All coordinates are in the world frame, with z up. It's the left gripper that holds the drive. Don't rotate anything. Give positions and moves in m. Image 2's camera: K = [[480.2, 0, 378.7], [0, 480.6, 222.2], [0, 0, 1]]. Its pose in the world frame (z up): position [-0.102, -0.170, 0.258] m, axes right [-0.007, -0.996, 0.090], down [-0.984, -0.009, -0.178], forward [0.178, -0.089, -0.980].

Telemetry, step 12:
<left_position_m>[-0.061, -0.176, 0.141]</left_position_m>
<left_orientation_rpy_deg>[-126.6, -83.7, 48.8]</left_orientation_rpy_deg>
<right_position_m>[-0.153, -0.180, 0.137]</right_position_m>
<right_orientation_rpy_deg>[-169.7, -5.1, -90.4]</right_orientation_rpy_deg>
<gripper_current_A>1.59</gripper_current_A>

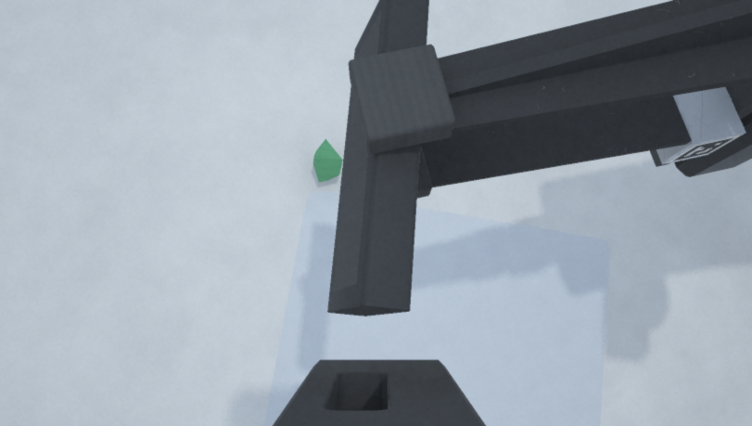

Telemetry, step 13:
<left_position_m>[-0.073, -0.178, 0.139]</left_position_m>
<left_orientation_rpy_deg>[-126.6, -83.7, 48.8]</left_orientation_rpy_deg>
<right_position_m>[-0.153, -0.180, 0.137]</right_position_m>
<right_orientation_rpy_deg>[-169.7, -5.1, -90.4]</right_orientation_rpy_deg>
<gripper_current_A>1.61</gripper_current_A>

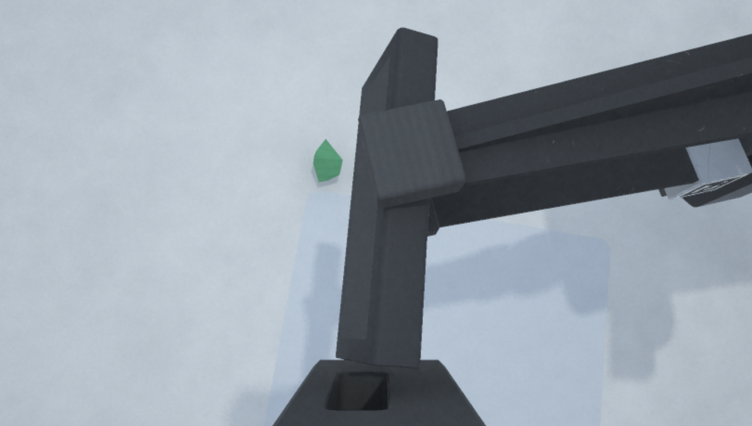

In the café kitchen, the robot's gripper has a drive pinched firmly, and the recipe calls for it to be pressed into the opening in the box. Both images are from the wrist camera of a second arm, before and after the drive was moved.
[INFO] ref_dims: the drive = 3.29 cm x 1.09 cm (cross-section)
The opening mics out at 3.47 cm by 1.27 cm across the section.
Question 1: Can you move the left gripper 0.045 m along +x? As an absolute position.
[-0.028, -0.178, 0.139]
